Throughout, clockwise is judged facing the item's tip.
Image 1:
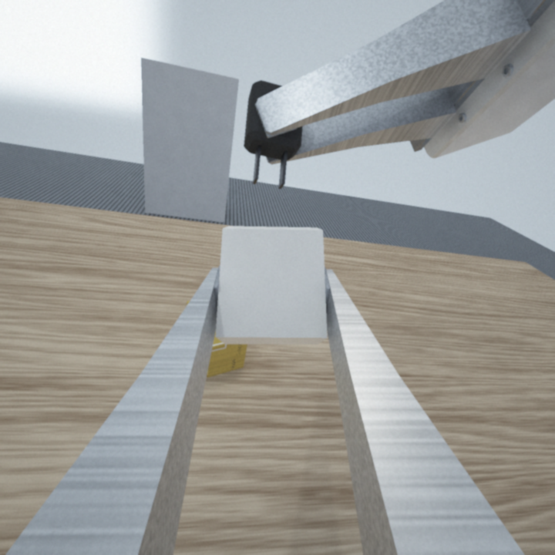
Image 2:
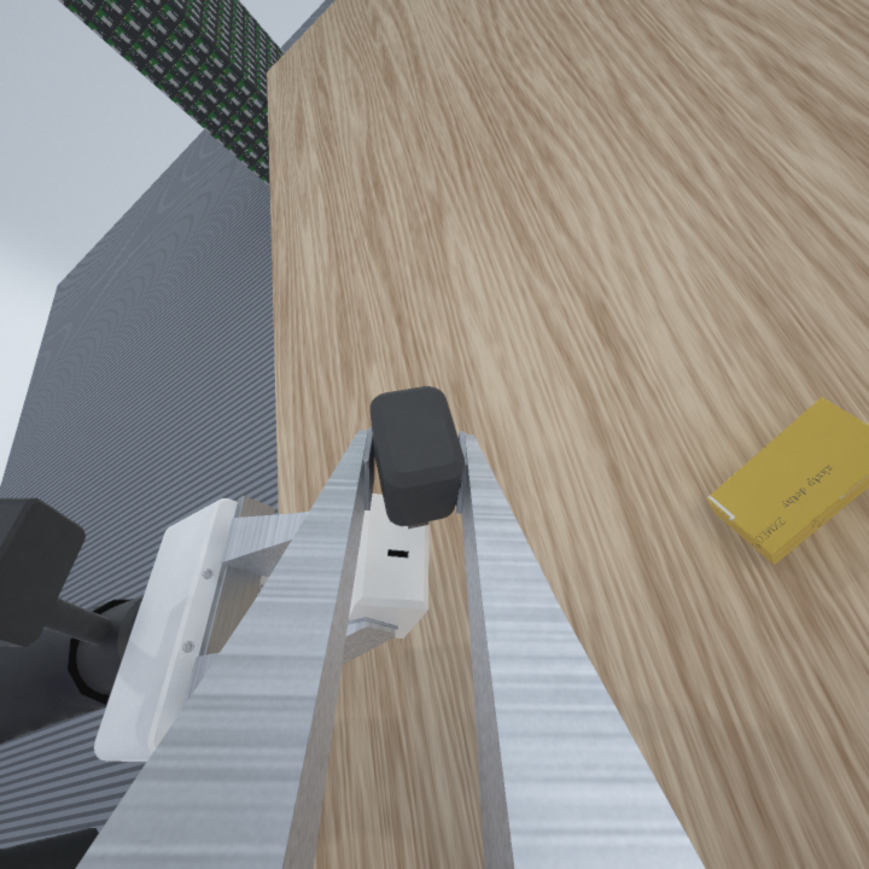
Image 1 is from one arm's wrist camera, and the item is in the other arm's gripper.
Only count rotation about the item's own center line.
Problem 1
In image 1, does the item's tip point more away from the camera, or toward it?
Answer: Toward
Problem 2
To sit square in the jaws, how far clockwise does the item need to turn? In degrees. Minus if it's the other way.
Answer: -14
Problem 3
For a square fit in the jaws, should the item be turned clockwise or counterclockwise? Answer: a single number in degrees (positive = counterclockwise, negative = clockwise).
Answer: 14
